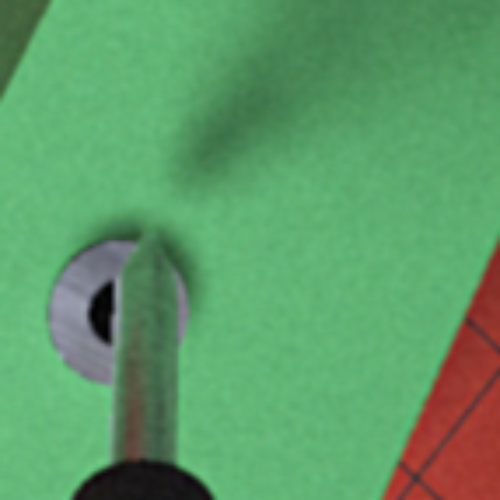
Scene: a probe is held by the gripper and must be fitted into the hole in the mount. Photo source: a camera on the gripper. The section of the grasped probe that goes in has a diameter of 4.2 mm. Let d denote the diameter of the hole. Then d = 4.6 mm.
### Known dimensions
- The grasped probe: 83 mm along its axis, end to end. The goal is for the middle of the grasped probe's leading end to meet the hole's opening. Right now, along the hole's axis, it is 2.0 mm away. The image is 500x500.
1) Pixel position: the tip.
(148, 233)
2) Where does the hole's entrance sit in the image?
(119, 313)
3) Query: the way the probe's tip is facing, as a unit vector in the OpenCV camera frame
[0.00, -0.37, 0.93]
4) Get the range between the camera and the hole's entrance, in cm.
20.5 cm
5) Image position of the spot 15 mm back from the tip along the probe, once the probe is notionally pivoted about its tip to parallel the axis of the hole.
(209, 244)
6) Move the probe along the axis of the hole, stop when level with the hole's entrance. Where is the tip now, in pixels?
(140, 232)
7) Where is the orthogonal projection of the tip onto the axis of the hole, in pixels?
(127, 315)
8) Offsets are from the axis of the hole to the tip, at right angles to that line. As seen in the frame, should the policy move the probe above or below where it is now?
Below
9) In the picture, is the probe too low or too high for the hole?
It's too high in the picture.
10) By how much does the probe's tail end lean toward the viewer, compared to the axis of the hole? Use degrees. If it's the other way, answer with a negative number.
8
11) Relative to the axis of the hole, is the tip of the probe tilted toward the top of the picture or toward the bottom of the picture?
up
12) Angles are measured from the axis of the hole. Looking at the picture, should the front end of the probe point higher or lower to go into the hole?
lower
